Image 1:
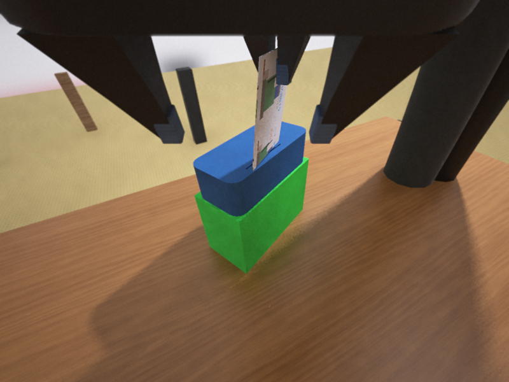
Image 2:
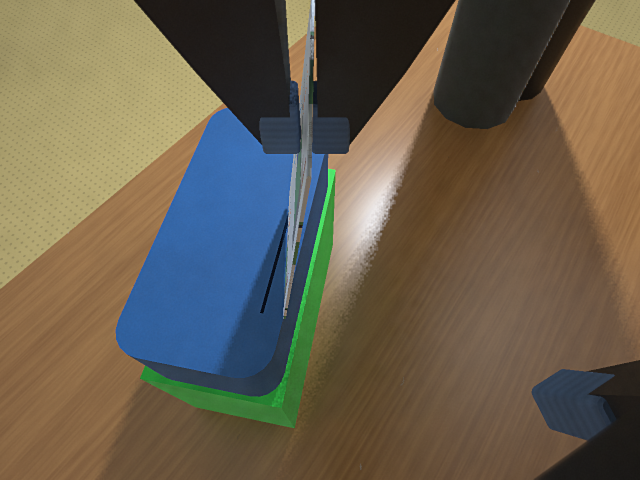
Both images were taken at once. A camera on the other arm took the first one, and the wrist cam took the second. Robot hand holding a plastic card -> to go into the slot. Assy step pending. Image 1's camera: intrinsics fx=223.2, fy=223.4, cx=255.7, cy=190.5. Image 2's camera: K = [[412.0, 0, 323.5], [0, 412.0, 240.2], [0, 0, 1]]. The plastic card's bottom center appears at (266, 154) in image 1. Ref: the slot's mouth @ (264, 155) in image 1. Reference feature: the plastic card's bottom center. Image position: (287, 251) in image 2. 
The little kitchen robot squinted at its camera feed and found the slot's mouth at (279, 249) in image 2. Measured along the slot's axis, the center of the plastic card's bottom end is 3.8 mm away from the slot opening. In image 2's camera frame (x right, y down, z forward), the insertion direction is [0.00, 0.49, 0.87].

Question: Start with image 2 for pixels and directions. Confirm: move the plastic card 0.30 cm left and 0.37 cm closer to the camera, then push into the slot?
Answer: Not yet. That move goes the wrong way. Tilt the plastic card's back end 7 degrees left and 3 degrees farther from the camera, pivoting on its bottom. Turn it 11 degrees clockwise, as seen from its back end. Shift the plastic card 0.30 cm left and 0.37 cm farther from the camera. Then push it straight in.
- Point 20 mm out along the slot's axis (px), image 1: (263, 136)
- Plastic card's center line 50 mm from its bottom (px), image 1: (272, 101)
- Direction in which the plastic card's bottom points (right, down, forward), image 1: [-0.06, 0.70, 0.71]
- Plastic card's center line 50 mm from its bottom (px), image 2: (297, 175)
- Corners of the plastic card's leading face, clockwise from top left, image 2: (289, 197), (291, 197), (285, 315), (283, 315)
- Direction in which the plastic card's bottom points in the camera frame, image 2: [-0.14, 0.46, 0.88]
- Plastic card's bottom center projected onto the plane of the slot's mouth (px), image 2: (288, 256)
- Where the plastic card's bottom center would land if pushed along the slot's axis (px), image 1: (266, 158)
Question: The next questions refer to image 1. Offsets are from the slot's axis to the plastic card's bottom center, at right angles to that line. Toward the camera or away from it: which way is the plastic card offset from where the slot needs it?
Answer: Toward
